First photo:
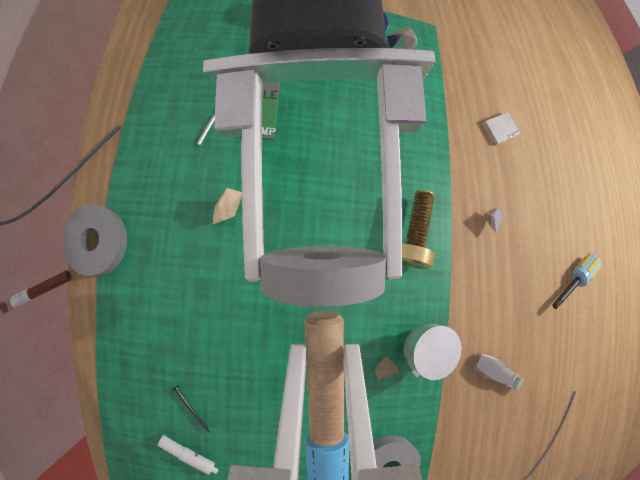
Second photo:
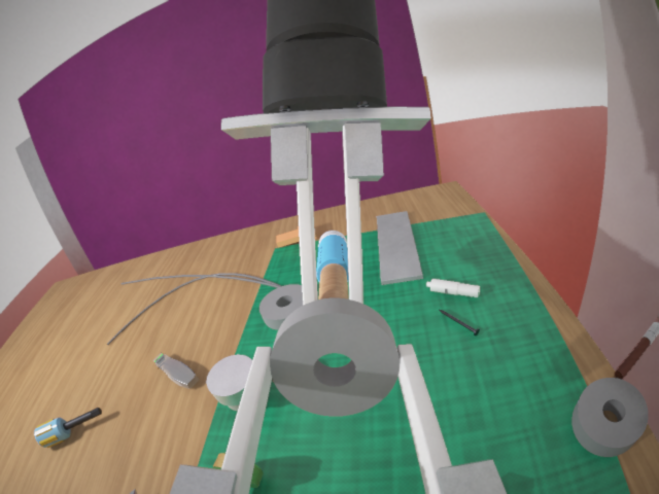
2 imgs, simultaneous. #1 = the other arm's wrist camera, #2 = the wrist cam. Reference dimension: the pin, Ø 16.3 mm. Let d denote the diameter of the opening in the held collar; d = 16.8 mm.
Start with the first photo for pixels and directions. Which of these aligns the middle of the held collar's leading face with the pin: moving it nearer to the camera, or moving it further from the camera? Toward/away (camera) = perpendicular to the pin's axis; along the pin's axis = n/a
nearer

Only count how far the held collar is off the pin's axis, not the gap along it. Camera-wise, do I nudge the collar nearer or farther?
nearer

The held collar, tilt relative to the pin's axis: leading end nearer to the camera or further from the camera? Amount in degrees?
3° further

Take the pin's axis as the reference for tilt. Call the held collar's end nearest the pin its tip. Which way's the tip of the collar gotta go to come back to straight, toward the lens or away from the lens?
Toward

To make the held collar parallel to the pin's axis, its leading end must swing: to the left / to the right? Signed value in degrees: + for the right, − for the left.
1

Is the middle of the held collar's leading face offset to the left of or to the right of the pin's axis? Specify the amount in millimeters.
0 mm

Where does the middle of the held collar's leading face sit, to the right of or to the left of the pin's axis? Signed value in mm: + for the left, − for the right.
0
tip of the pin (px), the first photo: (323, 315)
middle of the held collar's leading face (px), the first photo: (323, 287)
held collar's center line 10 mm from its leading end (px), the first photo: (323, 263)
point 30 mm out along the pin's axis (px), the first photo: (322, 243)
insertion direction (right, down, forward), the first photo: [0.02, 1.00, 0.09]
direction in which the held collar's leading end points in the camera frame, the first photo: [0.01, 0.99, 0.15]
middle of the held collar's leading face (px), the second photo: (334, 351)
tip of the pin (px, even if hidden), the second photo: (334, 333)
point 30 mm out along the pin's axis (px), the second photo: (335, 376)
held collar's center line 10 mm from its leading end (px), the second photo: (334, 365)
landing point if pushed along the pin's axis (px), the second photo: (334, 336)
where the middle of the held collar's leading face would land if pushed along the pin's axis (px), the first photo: (323, 313)
